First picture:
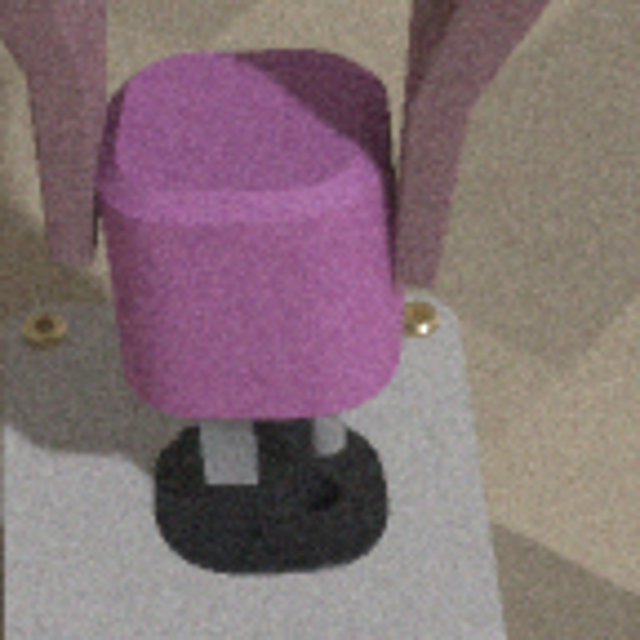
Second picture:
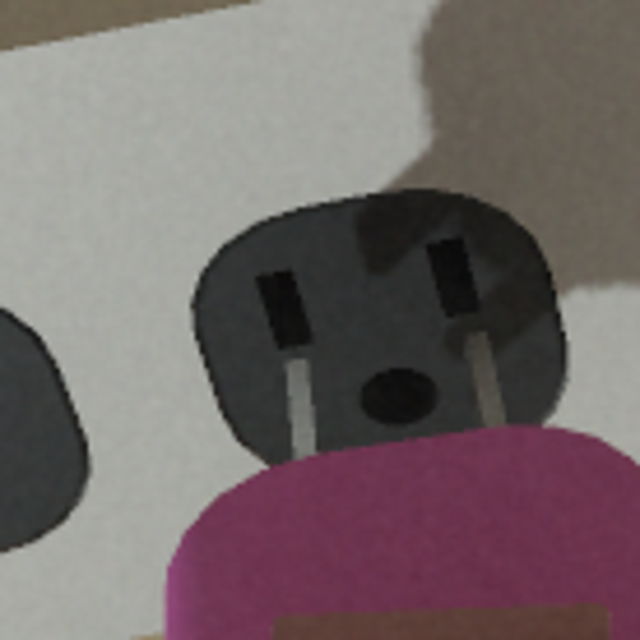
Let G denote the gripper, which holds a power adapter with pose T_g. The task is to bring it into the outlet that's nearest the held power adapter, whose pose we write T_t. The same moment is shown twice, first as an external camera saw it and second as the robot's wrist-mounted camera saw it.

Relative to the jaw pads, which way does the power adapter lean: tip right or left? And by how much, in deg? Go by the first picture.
Right, 7°

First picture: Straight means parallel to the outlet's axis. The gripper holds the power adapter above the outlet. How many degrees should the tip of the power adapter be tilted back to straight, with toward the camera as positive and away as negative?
-5°

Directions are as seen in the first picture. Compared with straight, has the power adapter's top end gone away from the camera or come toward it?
Away

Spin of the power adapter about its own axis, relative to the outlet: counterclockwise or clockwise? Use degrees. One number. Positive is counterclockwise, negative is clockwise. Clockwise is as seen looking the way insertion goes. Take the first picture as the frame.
-8

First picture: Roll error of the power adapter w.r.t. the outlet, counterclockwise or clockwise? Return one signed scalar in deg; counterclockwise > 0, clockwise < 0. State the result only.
-8

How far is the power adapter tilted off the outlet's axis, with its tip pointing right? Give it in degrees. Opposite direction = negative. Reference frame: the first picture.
6

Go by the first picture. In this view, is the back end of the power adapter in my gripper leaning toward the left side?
Yes
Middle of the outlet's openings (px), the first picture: [270, 493]
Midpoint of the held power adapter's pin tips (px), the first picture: [278, 446]
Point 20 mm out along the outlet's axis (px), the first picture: [274, 381]
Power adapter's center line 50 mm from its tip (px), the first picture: [241, 120]
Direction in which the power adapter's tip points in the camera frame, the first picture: [0.07, 0.77, 0.63]
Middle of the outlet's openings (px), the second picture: [383, 342]
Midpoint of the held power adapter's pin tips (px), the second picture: [395, 435]
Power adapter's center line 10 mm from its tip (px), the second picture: [411, 540]
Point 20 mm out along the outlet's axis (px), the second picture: [393, 571]
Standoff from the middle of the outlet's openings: 8.1 mm
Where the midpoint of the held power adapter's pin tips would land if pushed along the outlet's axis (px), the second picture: [391, 349]
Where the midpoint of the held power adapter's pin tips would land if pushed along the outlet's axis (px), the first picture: [276, 490]
